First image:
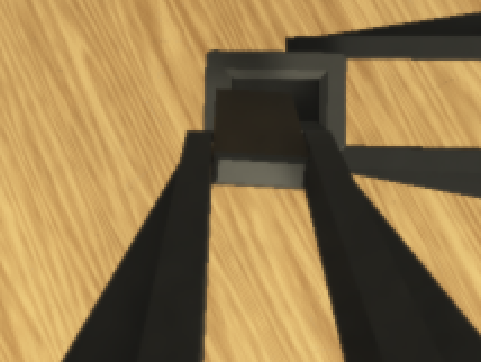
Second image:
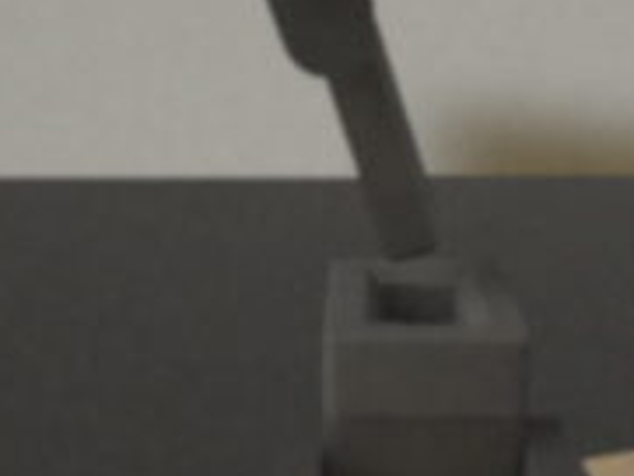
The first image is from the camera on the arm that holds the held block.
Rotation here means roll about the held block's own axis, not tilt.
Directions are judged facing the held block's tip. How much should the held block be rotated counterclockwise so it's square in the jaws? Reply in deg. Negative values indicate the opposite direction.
-3.7
